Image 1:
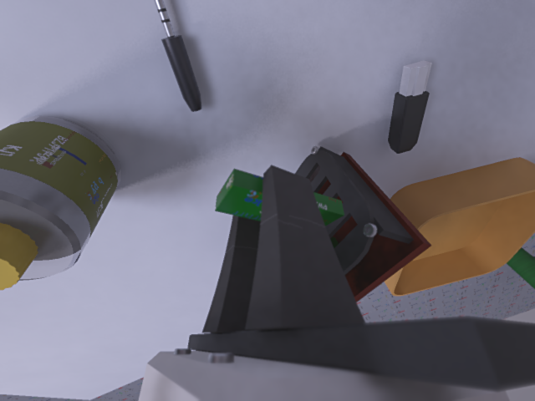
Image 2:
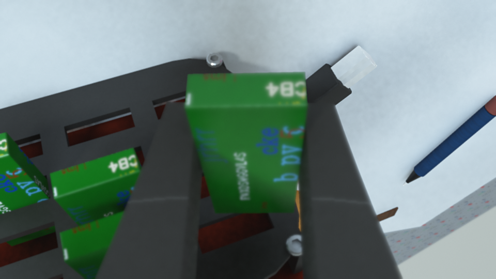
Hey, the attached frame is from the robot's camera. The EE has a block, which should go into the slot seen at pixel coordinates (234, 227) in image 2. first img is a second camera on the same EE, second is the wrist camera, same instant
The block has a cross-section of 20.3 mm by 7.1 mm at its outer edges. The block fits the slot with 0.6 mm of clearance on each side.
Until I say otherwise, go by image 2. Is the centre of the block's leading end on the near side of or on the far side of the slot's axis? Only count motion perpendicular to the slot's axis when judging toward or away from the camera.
Far side

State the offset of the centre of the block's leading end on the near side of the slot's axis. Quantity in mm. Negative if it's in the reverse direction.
-2.8

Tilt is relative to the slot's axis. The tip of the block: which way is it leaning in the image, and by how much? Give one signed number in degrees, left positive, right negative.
-2.4°

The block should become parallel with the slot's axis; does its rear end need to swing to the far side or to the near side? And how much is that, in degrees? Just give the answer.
Far side, 0.9°

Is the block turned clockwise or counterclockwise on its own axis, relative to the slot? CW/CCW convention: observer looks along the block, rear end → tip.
Clockwise
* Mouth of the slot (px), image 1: (339, 233)
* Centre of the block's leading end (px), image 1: (327, 217)
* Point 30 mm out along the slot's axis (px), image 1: (288, 219)
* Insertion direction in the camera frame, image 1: [0.87, 0.26, 0.42]
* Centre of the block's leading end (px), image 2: (254, 200)
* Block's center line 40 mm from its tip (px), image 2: (248, 117)
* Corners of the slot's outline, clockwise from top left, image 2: (193, 227), (263, 202), (274, 227), (202, 254)
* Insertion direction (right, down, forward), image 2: [0.00, 0.52, 0.85]
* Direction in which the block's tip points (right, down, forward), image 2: [0.04, 0.50, 0.86]
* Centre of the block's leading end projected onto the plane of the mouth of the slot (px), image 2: (254, 217)
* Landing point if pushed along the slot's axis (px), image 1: (346, 223)
